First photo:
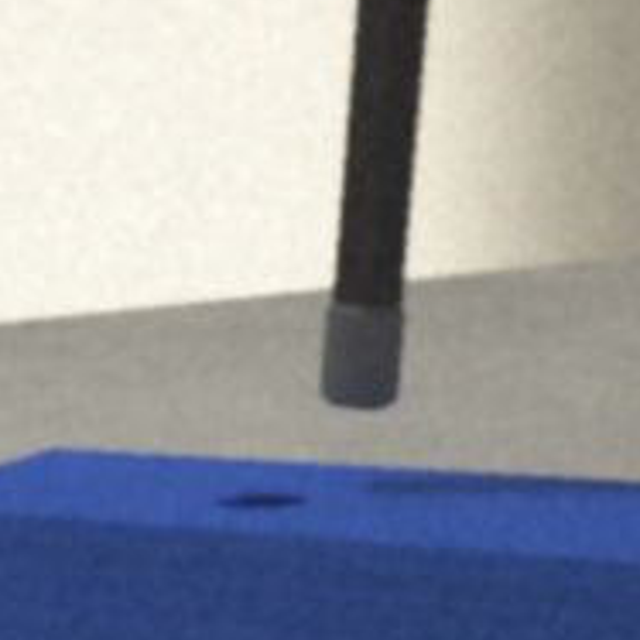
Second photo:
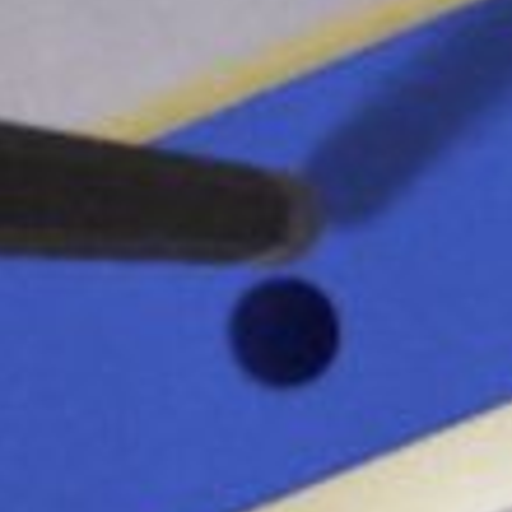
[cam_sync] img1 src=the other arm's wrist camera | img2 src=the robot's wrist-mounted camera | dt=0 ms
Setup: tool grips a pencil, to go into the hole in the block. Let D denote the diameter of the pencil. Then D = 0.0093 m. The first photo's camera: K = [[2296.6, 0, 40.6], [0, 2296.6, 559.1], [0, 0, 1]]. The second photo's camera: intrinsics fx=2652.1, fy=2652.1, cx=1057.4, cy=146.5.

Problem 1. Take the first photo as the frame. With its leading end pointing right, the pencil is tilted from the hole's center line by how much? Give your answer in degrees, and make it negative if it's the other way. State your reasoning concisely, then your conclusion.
Leading end at (357, 403)
30 mm back along its center line: (380, 146)
If it were straight, that would be at (349, 145)
The difference has a component of 30.6 px right
At about 8.81 px/mm, that's 30.6 / 8.81 = 3.5 mm
Its back end leans asin(3.5 / 30) = 7° that way, so its leading end points left
So: -7
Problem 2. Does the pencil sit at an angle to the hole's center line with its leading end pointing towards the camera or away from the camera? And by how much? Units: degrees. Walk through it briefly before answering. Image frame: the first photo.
If it were straight, the pencil would be seen about 81° from end-on
It's seen about 78° from end-on
Its back end leans 81 - 78 = 3° towards the camera, so its leading end points away from the camera
So: 3° away
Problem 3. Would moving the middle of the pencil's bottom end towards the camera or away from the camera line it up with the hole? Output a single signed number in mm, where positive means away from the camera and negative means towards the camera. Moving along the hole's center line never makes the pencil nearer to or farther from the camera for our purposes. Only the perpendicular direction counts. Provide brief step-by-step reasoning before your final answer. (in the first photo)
The first photo: leading end at (357, 403), hole at (266, 498)
The second photo: leading end at (277, 218), hole at (283, 332)
Let g be the gap along the axis, d the offset away from the first photo's camera, and s the offset to the right in the first photo
s ≈ 11.1 mm
In the first photo it looks 10.7 mm out along the axis: 0.98 g + 0.19 d = 10.7
In the second photo it looks -10.7 mm across the axis (down is positive): -0.76 d - 0.65 s = -10.7
Solving: g = 10.0 mm, d = 4.6 mm
So: -4.6
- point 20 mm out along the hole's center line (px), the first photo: (258, 328)
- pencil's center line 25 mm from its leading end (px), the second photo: (203, 210)
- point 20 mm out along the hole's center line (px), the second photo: (203, 349)
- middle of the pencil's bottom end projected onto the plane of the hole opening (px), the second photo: (315, 215)
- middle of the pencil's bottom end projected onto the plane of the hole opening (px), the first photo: (360, 487)
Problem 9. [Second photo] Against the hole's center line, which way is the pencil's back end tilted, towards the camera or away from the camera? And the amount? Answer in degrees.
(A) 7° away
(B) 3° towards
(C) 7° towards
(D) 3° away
C
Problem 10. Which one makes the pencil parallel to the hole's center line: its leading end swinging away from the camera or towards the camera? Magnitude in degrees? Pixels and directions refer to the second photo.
7° towards
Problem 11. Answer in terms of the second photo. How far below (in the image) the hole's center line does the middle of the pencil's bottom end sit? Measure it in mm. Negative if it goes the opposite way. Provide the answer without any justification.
-11.0
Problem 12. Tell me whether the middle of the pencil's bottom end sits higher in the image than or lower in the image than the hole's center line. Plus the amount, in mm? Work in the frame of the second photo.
11.0 mm higher
